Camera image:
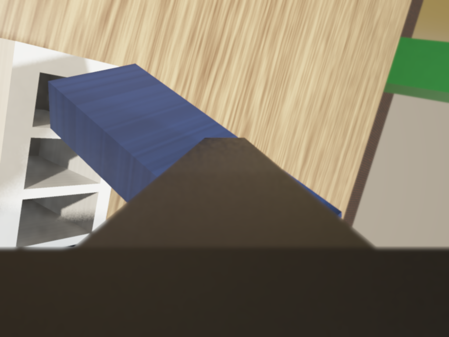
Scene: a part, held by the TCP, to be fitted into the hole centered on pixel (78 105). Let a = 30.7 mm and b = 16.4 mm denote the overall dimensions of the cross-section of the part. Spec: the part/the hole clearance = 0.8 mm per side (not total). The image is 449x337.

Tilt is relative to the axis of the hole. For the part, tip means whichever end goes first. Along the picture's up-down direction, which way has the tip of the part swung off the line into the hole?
Upward

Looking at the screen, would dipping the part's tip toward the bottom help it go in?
Yes

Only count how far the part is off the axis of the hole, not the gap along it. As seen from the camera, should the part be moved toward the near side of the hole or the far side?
far

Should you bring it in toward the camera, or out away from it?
Out away from it

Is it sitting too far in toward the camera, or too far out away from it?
Too far in toward the camera

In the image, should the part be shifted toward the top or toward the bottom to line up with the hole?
Toward the bottom

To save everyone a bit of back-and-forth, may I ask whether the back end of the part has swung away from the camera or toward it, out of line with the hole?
Away

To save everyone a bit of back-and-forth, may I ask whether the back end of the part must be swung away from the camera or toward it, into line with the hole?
Toward

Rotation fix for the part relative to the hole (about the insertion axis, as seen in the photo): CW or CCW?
CW

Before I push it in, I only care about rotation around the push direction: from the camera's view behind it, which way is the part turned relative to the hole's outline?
Counterclockwise
